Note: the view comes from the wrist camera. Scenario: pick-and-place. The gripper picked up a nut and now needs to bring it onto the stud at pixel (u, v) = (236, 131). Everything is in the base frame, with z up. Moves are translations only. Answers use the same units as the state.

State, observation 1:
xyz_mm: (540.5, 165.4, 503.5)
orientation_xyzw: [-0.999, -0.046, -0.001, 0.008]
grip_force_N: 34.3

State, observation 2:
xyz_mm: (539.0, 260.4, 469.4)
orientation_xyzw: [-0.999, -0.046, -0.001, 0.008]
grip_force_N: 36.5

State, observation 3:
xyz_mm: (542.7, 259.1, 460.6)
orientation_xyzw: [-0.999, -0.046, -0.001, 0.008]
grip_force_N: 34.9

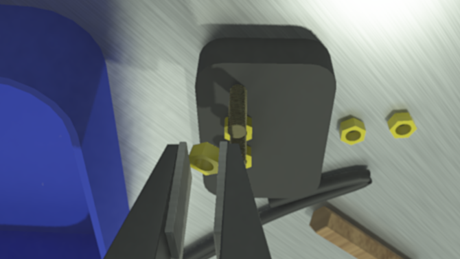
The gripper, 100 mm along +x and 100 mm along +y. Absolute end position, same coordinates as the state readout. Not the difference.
(642.7, 359.1, 460.6)
